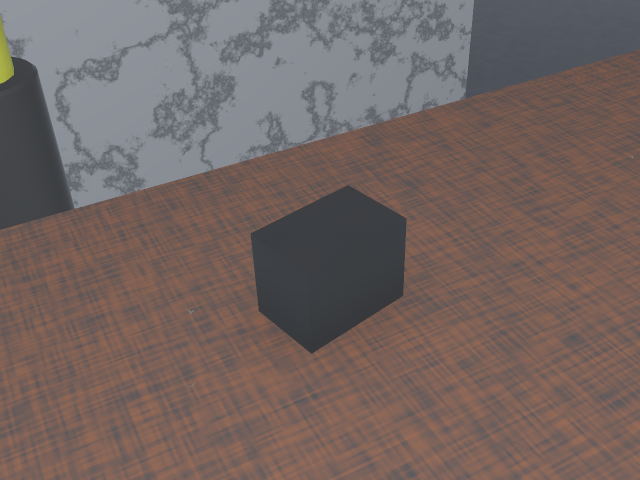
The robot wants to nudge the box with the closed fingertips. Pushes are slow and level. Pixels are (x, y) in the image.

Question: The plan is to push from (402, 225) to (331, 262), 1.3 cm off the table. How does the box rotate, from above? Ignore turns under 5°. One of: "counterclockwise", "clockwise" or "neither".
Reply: counterclockwise
